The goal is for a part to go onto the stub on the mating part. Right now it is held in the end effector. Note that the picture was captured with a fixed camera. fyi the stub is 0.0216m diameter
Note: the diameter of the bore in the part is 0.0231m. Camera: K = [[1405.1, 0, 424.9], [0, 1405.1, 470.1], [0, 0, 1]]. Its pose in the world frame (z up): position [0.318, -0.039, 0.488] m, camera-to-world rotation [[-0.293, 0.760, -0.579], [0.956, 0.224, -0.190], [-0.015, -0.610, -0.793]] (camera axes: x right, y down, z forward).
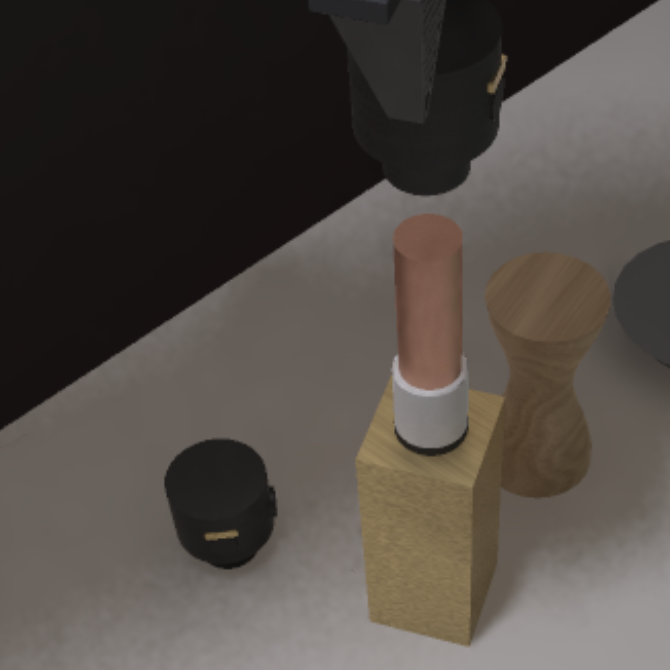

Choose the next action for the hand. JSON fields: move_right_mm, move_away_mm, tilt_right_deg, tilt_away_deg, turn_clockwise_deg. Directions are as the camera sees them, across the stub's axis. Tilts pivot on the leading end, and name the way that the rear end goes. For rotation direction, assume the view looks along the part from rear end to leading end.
{"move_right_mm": 0.0, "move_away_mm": 0.0, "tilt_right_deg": 0, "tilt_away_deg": 0, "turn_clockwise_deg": 0}
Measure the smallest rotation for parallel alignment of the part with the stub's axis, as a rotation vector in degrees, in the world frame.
[0, 0, 0]
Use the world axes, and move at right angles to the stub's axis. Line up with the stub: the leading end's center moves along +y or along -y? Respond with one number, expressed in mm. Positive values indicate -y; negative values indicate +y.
0.0
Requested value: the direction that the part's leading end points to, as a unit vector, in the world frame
[0.00, 0.00, -1.00]
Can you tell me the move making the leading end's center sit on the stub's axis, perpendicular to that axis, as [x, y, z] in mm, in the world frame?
[0.0, 0.0, 0.0]
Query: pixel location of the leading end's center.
[426, 167]
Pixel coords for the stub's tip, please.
[427, 237]
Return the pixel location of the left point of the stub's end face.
[393, 238]
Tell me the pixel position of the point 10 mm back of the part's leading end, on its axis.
[426, 139]
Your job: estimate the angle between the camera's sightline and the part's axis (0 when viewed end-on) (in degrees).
49.8
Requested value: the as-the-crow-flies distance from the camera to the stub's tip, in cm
43.9 cm
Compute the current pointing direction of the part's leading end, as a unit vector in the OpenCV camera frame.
[0.01, 0.61, 0.79]
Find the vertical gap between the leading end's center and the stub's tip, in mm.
27.9
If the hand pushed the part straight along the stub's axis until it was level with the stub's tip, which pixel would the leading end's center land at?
[427, 237]
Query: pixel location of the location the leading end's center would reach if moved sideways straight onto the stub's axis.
[426, 167]
